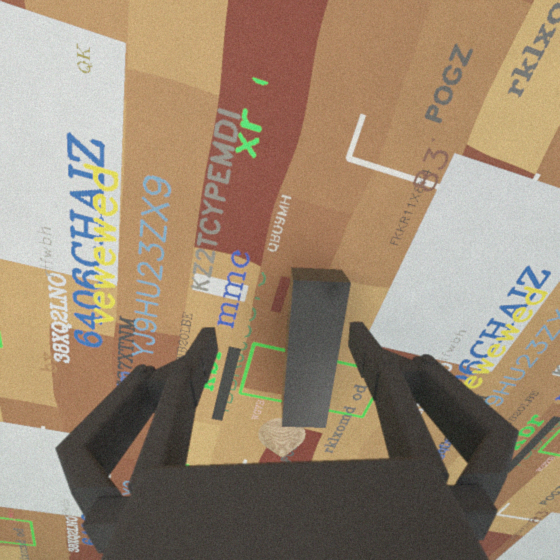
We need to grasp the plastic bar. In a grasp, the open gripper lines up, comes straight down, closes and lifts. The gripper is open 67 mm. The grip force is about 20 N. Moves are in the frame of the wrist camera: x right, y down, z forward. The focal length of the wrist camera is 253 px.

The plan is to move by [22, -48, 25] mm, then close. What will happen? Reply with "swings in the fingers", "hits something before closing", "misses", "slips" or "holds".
misses
